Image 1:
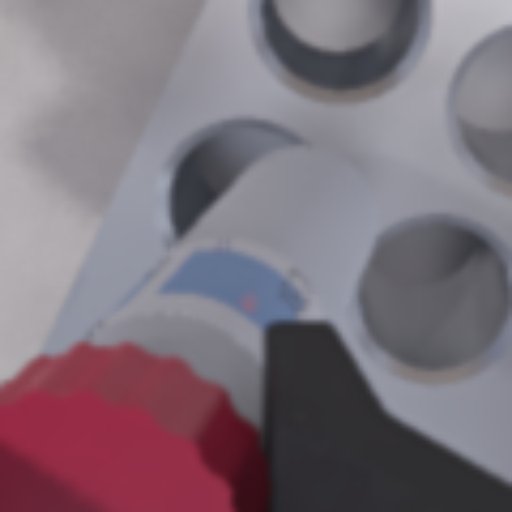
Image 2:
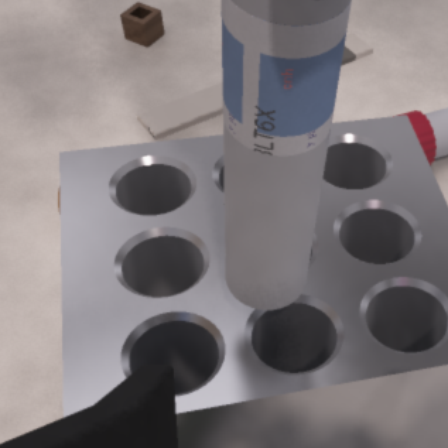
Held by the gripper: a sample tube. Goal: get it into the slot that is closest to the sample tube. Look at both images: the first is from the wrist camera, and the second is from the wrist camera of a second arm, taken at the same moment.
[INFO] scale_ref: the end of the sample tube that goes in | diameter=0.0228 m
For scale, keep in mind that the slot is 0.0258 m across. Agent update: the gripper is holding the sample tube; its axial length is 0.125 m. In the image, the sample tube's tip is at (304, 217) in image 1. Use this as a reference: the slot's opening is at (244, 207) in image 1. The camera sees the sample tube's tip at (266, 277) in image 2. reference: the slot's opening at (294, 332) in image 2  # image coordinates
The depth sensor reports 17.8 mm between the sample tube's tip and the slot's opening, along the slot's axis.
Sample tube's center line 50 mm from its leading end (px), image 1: (245, 306)
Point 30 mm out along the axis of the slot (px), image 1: (233, 252)
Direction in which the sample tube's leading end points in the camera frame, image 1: [0.22, -0.21, 0.95]
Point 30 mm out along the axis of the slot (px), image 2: (294, 267)
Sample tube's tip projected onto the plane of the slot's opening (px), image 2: (267, 315)
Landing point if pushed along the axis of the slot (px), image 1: (306, 193)
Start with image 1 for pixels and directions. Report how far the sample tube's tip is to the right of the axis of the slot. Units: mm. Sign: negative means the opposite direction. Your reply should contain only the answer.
10.1
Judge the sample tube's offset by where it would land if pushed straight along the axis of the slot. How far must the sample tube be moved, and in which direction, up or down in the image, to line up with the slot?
2.5 mm down
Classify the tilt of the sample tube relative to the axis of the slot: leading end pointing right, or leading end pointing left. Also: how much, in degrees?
Right, 7°
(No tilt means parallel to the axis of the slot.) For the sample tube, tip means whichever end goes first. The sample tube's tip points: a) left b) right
b
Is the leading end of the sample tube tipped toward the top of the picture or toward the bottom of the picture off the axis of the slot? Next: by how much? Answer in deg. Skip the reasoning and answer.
0°
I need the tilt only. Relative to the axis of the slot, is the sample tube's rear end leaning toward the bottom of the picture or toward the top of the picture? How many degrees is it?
0°
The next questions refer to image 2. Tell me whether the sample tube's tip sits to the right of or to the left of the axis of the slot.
Left
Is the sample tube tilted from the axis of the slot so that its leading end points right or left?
Left
